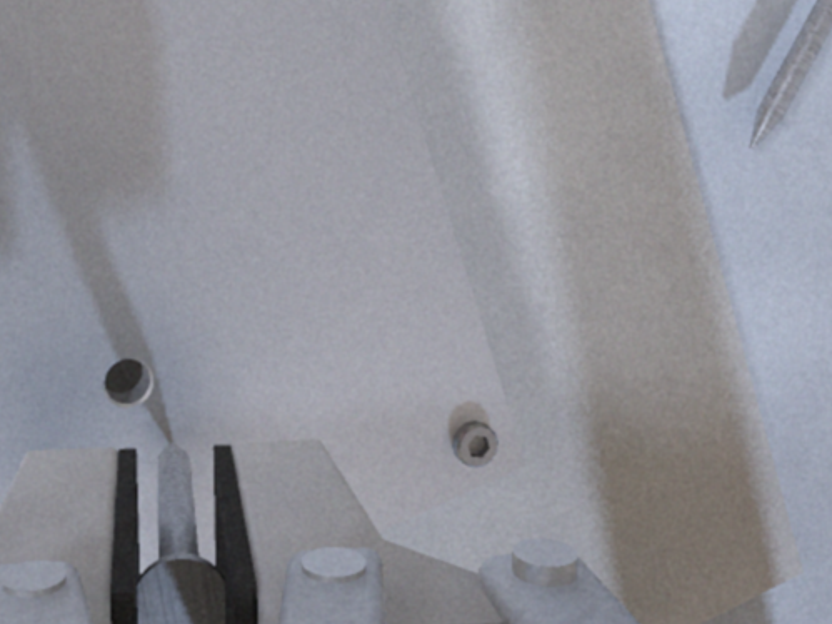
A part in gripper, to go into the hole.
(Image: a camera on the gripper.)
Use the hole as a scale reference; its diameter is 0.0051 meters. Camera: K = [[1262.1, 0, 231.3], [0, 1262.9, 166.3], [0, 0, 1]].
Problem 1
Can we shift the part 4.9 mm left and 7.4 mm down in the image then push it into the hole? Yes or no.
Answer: No. That move goes the wrong way. Swing the part's tail end 10° right and 3° up in the image, pivoting on its tip. Shift the part 4.9 mm left and 7.4 mm up in the image. Then slide it straight in.
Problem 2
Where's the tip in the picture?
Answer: (172, 444)
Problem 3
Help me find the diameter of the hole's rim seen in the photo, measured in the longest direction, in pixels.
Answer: 47 px
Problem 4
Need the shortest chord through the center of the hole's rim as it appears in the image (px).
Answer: 44 px
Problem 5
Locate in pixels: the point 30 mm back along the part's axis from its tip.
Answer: (179, 567)
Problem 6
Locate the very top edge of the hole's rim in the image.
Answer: (127, 359)
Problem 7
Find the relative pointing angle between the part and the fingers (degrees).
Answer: 0°
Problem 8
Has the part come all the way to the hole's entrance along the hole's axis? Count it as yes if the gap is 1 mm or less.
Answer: yes
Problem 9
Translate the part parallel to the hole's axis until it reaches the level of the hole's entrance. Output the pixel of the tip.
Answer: (172, 444)
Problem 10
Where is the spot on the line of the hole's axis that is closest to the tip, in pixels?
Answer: (128, 382)
